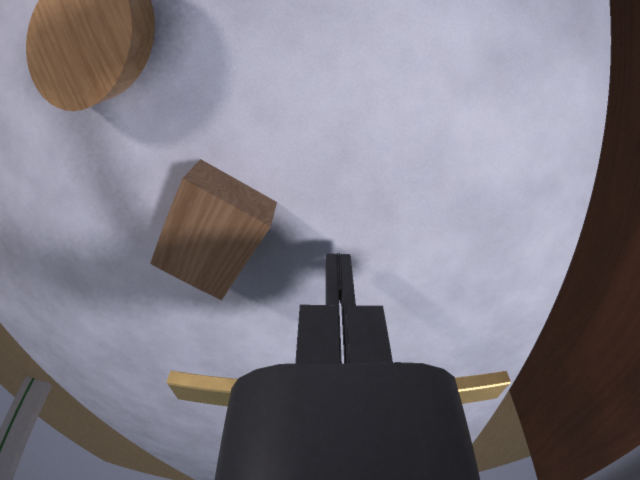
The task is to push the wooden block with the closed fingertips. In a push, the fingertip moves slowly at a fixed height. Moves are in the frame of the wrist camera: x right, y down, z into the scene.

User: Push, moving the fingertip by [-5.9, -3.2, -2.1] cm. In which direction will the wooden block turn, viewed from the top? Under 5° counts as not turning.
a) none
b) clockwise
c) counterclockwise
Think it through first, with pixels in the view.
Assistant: The push goes from [337, 259] to [214, 194].
In the view, it goes mostly left.
The center of mass is at [209, 233].
The push's line passes above the center of mass.
Pushing left, above the center of mass, turns it counterclockwise.
Answer: c
